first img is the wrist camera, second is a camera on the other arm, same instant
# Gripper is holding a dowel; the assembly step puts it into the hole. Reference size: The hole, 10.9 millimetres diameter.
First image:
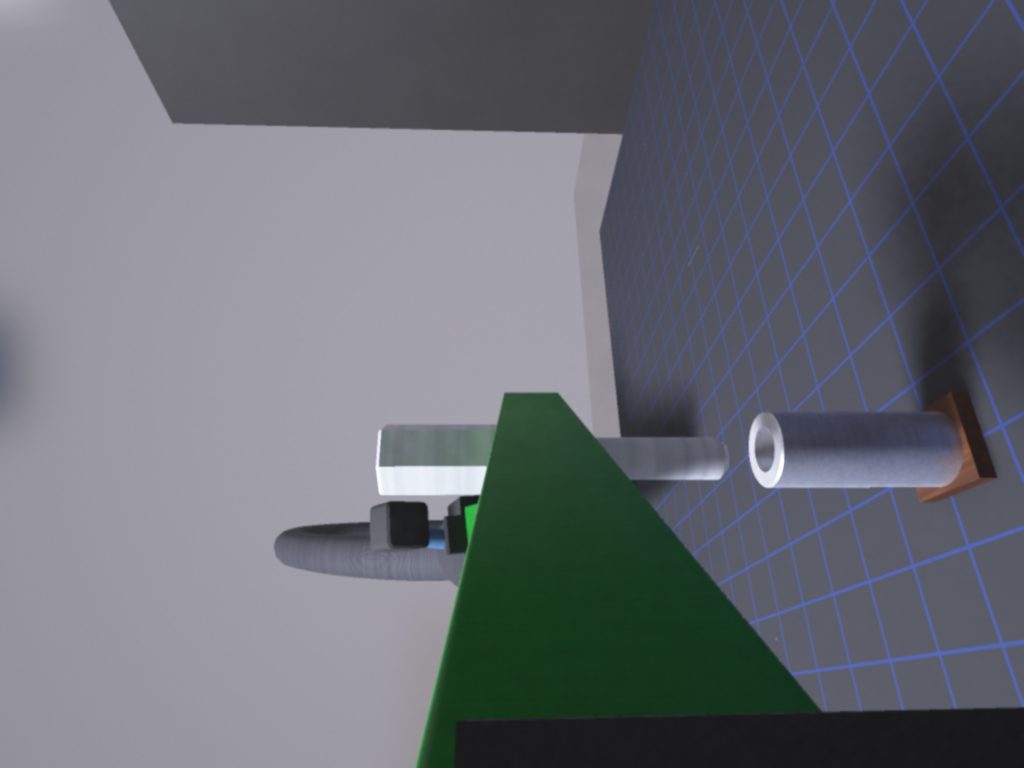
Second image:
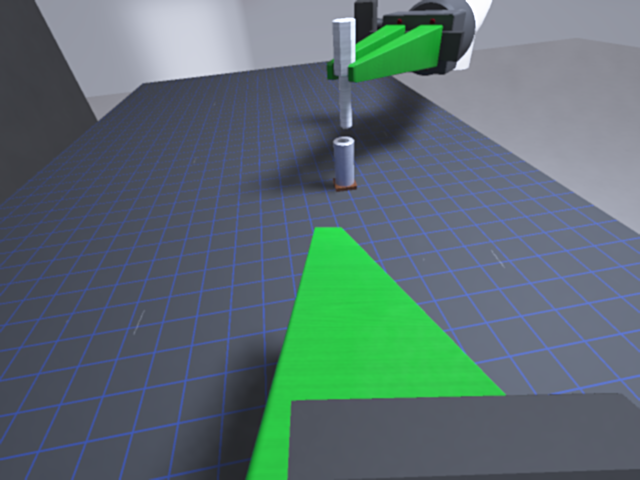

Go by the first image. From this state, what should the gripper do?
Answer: Move the dowel 2.1 mm up in the image and 3.1 mm farther from the camera. Then push it straight in.
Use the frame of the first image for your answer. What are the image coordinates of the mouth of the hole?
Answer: (764, 449)
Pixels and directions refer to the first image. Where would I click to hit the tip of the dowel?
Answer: (723, 458)
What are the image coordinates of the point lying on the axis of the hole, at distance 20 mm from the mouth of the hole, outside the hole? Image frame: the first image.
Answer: (680, 449)
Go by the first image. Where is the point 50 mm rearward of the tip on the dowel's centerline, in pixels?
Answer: (505, 458)
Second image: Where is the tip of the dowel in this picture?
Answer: (346, 127)
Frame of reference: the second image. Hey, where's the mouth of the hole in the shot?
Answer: (343, 140)
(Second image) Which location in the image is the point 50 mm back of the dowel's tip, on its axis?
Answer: (344, 63)
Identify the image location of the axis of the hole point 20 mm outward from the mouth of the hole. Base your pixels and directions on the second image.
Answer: (342, 118)
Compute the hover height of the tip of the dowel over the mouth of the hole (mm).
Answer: 11.0 mm
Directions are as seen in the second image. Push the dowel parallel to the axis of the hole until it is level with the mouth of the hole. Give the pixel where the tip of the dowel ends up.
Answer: (346, 139)
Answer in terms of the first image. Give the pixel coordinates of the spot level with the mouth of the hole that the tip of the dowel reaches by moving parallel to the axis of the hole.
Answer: (770, 458)
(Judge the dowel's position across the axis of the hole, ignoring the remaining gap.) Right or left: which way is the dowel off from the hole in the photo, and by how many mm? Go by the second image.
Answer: Right, 2.6 mm
